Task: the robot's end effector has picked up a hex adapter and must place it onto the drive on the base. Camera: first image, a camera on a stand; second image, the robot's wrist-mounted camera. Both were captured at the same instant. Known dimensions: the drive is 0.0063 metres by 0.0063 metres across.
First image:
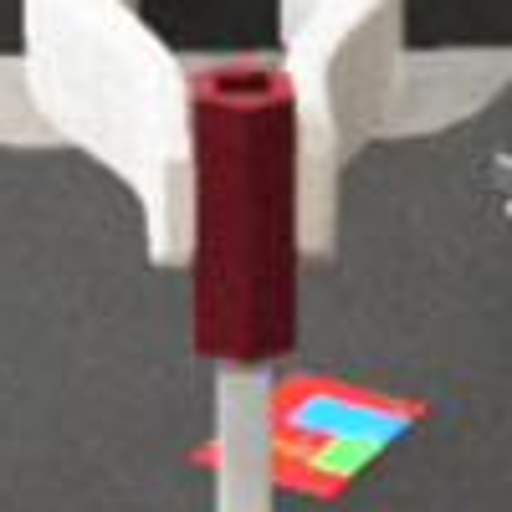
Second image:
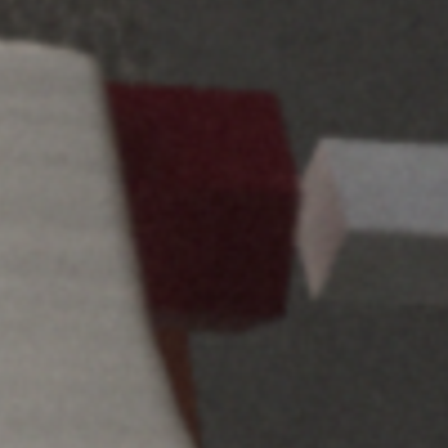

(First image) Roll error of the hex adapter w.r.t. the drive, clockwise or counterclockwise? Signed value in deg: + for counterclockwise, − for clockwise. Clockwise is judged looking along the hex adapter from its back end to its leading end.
0.0
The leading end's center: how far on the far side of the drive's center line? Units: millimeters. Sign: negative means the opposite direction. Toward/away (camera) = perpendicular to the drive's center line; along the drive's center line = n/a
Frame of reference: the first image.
0.0
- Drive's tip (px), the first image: (244, 361)
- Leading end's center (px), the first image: (244, 340)
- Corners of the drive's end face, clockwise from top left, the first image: (216, 350), (268, 348), (272, 372), (219, 374)
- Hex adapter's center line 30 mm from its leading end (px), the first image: (243, 114)
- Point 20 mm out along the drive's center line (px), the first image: (243, 213)
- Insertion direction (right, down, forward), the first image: [-0.07, 0.89, 0.46]
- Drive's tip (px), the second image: (317, 218)
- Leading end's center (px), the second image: (261, 214)
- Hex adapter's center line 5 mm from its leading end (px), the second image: (167, 208)
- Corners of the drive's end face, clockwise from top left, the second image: (322, 134), (348, 227), (313, 301), (290, 210)
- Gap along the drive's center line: 3.0 mm
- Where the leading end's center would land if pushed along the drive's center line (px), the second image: (317, 218)
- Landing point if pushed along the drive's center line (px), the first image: (244, 361)
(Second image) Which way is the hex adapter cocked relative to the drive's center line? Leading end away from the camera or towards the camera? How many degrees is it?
0.0 degrees
